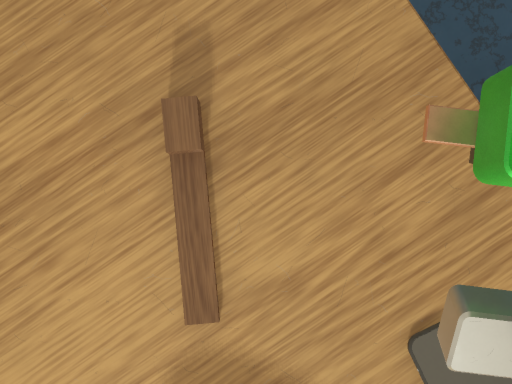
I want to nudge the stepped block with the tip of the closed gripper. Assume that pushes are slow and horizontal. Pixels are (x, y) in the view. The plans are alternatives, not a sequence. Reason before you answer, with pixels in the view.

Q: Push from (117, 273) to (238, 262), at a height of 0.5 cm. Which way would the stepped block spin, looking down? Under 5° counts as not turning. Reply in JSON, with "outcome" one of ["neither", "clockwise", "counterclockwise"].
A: Center of mass: (189, 186)
Looking along the push, its line passes 6.1 cm right of the center of mass.
Pushing on the right turns it counterclockwise.
Answer: {"outcome": "counterclockwise"}

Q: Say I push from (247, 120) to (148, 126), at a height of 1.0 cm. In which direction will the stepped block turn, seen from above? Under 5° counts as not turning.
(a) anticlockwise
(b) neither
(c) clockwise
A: Center of mass: (189, 186)
Looking along the push, its line passes 4.7 cm right of the center of mass.
Pushing on the right turns it counterclockwise.
Answer: a
